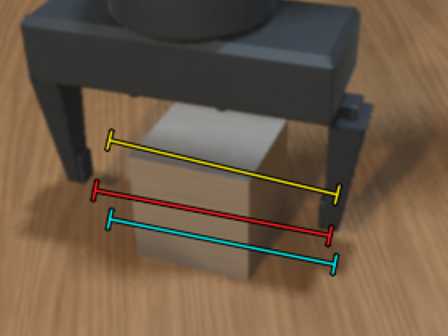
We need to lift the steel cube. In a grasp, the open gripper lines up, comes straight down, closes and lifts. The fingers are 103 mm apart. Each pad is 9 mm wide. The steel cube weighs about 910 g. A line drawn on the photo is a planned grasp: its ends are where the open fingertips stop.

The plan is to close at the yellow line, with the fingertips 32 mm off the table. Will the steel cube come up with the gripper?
Yes
